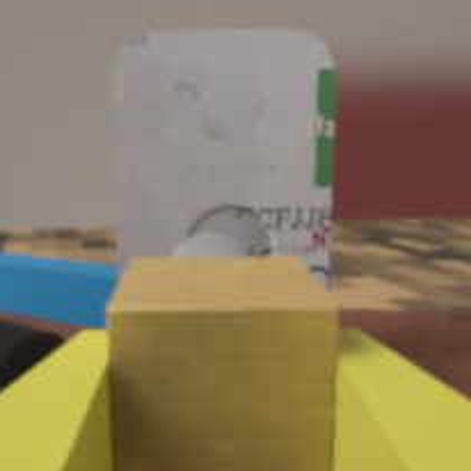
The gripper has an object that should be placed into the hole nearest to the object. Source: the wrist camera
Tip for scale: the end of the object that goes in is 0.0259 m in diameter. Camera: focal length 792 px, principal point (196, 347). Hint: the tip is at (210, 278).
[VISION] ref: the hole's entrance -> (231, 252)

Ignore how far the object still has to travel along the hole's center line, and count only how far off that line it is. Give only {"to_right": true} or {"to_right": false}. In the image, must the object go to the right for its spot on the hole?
{"to_right": true}
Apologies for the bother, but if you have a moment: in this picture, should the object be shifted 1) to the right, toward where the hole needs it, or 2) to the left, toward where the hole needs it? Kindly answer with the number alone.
1
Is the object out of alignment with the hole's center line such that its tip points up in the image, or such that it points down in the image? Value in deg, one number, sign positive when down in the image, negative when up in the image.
0
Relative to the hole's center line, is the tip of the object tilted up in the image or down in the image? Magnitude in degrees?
0°
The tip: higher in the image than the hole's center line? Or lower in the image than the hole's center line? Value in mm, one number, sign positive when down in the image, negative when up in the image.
1
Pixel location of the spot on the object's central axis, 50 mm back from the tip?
(213, 315)
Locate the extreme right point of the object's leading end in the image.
(251, 278)
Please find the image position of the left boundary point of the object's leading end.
(169, 278)
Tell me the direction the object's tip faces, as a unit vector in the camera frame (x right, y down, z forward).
[0.00, -0.25, 0.97]
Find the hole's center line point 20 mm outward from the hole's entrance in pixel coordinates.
(233, 260)
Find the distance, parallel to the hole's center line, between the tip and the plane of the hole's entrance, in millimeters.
Hard to tell when looking along the axis: probably 28 to 56 mm. A look from the side would settle it.
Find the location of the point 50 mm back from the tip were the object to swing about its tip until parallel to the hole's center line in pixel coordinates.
(213, 315)
